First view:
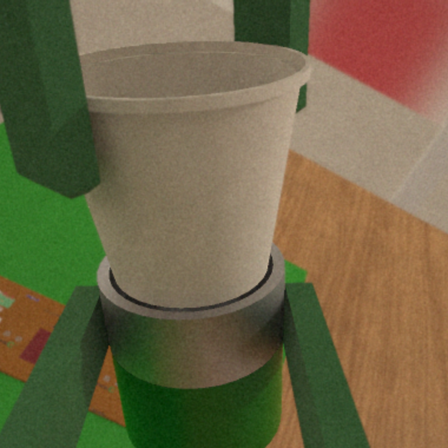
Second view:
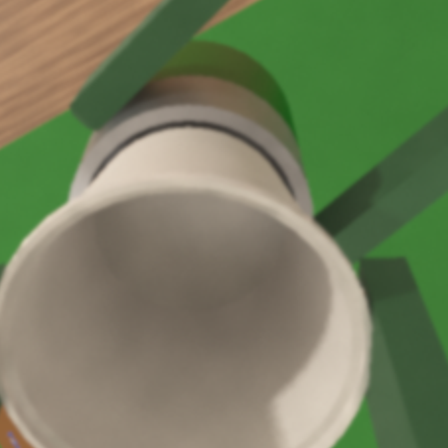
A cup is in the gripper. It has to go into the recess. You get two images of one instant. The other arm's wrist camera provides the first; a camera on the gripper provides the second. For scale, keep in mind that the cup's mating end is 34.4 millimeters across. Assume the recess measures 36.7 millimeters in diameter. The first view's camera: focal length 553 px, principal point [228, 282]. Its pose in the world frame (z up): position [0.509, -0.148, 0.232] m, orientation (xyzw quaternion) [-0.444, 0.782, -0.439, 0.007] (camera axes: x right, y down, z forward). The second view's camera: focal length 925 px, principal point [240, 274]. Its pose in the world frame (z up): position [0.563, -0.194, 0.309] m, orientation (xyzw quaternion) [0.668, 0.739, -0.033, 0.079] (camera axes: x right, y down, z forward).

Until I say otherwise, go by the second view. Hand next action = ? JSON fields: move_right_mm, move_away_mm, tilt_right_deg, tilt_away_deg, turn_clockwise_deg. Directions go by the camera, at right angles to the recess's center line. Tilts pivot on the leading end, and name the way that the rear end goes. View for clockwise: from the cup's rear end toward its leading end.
{"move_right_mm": 0.0, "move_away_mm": 0.0, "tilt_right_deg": 0, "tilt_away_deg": 0, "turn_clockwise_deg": 0}
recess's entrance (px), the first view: [191, 264]
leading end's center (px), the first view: [191, 263]
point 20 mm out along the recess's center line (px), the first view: [184, 180]
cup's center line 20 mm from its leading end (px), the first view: [184, 179]
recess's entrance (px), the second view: [190, 224]
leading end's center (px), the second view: [190, 224]
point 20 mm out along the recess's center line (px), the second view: [187, 278]
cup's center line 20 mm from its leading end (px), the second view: [187, 278]
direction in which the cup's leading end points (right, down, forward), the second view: [-0.02, -0.45, 0.89]
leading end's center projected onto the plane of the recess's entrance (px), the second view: [190, 224]
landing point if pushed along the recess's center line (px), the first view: [191, 264]
